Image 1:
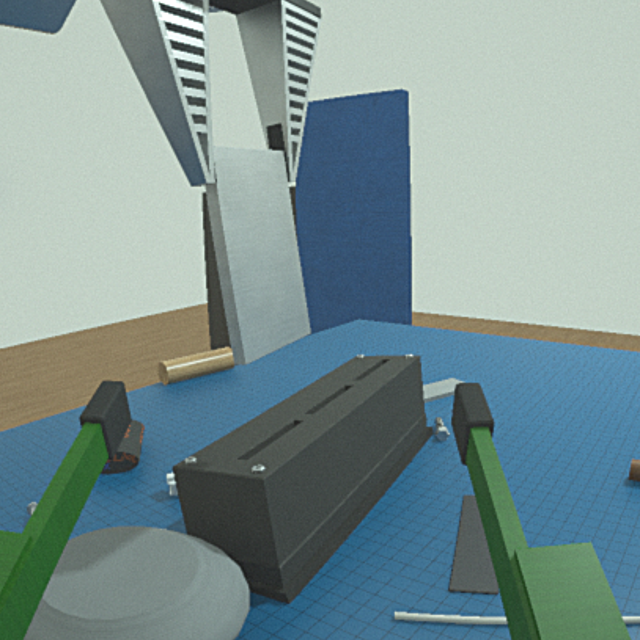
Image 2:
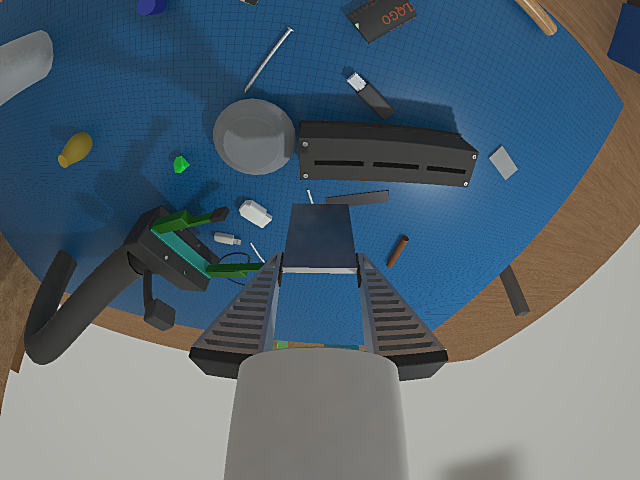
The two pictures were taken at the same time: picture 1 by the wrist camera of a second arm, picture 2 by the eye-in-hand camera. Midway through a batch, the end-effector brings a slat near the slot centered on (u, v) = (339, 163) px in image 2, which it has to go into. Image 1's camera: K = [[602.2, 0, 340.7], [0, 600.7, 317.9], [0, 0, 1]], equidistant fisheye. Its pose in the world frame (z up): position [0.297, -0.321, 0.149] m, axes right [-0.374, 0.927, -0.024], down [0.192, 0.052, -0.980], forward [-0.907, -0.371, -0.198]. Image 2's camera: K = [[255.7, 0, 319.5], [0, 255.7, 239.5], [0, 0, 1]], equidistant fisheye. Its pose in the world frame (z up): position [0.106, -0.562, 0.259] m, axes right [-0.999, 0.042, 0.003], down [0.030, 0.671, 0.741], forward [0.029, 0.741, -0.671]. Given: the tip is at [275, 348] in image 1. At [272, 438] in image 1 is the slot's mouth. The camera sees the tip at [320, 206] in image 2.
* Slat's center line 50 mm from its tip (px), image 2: [319, 246]
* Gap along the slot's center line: 43 mm
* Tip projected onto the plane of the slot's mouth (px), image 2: [320, 180]
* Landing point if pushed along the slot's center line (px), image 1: [291, 458]
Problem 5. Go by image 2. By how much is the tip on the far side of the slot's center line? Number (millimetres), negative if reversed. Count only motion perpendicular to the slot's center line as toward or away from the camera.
18
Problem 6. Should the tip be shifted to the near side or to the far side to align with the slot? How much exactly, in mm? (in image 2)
Near side, 18 mm
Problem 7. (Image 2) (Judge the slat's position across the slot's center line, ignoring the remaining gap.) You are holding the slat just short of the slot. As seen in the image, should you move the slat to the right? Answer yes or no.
Yes
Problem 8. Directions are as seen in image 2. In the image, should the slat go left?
No
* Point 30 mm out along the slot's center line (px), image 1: [262, 370]
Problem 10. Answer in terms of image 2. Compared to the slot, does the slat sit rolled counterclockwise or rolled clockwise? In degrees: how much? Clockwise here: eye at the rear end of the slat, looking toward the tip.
0°
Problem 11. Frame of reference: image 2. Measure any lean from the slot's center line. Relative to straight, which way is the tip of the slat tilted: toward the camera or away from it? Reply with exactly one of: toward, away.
away
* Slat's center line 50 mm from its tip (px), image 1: [254, 211]
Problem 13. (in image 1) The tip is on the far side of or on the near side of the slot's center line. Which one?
Near side
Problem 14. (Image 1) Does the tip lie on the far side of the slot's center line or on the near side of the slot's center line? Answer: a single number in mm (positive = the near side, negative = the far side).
25
